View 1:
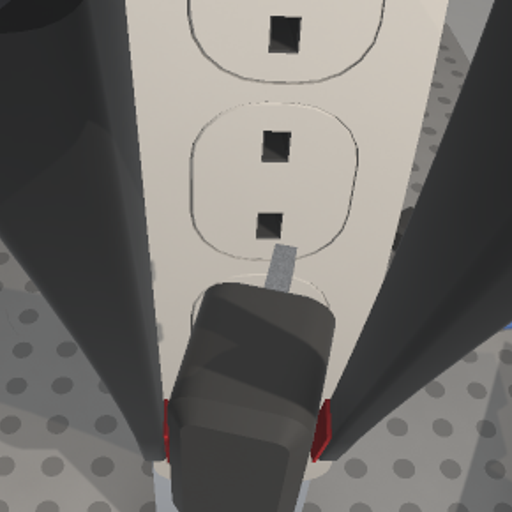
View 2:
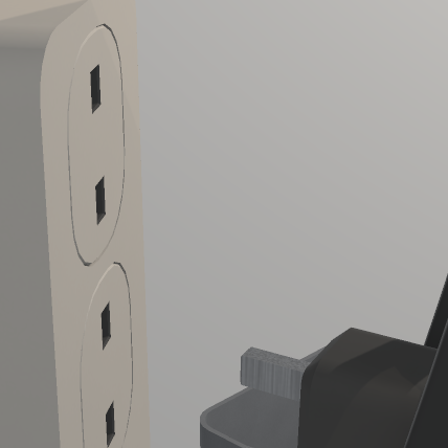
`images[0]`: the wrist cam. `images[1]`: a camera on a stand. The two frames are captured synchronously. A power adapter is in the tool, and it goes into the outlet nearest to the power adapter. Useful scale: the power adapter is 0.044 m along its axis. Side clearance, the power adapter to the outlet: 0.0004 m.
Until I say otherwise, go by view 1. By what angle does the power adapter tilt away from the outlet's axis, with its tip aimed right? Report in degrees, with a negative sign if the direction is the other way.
15
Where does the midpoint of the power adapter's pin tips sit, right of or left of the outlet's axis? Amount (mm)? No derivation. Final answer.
Left, 1.1 mm
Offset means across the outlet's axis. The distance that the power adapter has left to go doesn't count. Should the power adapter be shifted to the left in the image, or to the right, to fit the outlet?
It should be shifted to the right.
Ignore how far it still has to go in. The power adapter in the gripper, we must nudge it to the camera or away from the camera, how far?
To the camera, 5.4 mm.
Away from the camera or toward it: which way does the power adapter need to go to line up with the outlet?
toward
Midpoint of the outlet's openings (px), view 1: (272,188)
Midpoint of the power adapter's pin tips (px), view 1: (280,294)
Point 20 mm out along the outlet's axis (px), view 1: (280,250)
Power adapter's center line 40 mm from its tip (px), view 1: (235,469)
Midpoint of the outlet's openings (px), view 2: (108,375)
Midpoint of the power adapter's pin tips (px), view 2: (242,415)
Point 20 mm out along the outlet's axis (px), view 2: (207,386)
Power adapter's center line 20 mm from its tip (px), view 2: (338,443)
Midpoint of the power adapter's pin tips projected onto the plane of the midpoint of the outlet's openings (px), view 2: (109,400)
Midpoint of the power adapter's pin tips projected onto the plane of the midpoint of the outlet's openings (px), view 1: (270,207)
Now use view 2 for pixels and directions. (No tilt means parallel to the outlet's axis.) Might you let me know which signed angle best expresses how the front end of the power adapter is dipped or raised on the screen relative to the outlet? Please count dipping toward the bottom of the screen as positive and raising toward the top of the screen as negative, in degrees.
-9°
